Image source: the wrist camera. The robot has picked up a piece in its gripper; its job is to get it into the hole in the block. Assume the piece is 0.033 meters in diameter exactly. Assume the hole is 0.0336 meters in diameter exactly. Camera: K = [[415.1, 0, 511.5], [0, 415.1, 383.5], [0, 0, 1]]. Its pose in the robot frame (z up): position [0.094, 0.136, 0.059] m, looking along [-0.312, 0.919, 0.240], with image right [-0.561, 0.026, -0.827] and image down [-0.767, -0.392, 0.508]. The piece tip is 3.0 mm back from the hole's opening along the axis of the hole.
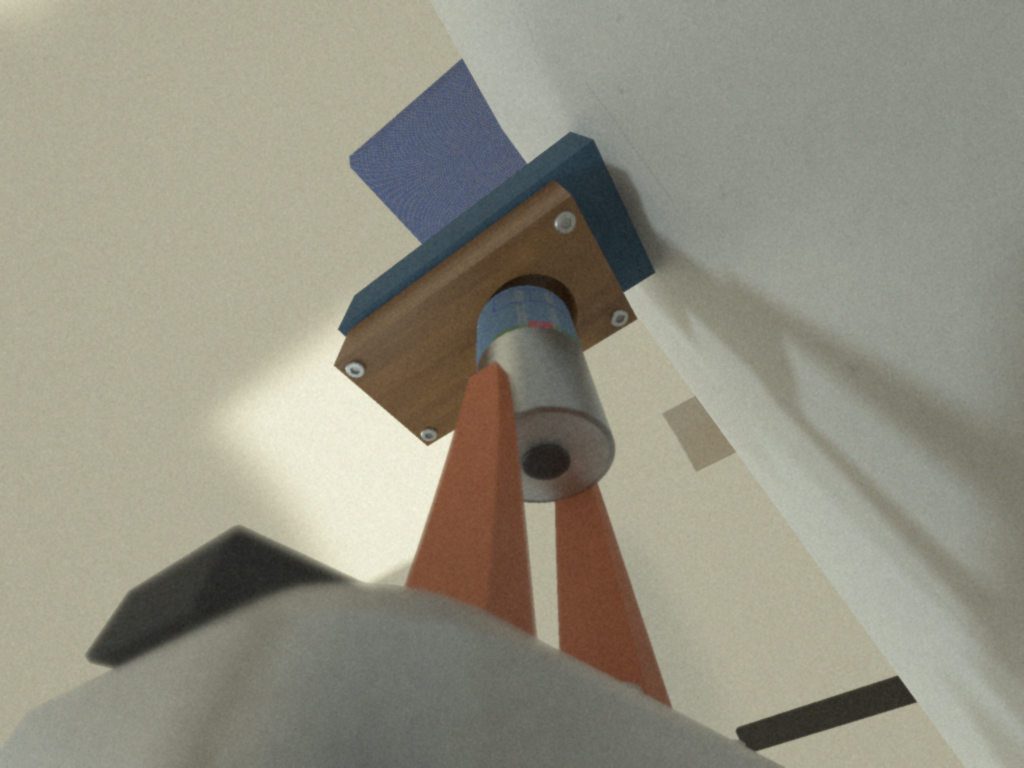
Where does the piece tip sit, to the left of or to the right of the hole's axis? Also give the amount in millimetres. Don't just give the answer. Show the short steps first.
Tip at (524, 329), hole at (531, 320)
Gap along the axis ≈ 3.0 mm
Pushed straight in, it lands at (523, 325)
Its miss has a component of 9.2 px left
Scale that way ≈ 2.83 px/mm
Offset = 9.2 / 2.83 = 3.3 mm
Answer: 3.3 mm left
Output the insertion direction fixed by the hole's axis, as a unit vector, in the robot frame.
[0.25, 0.97, 0.00]
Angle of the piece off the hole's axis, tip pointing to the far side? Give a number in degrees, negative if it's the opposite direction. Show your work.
If it were straight, the piece would be seen about 29° from end-on
It's seen about 30° from end-on
Its back end leans 30 - 29 = 1° to the far side, so its tip points to the near side
Answer: -1
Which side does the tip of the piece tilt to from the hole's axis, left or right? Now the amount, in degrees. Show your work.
Tip at (524, 329)
50 mm back along its center line: (540, 427)
If it were straight, that would be at (551, 421)
The difference has a component of 13.0 px left
At about 3.95 px/mm, that's 13.0 / 3.95 = 3.3 mm
Its back end leans asin(3.3 / 50) = 4° that way, so its tip points right
Answer: 4° right
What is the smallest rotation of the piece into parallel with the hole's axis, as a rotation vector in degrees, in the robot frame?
[4, -1, 0]
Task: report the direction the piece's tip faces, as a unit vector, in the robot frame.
[0.25, 0.97, -0.07]
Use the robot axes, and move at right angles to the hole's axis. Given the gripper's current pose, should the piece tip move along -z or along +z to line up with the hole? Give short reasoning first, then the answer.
Move right ≈ 3.3 mm, along [-0.27, 0.07, -0.96]
Move to the far side ≈ -1.1 mm, along [-0.93, 0.24, 0.28]
z: 3.3 × -0.96 + -1.1 × 0.28 = -3.5 mm
Answer: -z
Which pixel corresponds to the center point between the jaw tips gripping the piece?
(533, 417)
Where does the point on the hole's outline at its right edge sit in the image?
(576, 304)
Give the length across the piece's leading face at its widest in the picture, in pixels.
94
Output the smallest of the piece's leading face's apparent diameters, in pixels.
82
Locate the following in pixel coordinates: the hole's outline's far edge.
(542, 357)
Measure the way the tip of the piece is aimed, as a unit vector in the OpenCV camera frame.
[-0.06, -0.61, 0.79]
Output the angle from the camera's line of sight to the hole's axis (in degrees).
28
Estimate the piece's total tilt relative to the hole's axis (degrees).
4
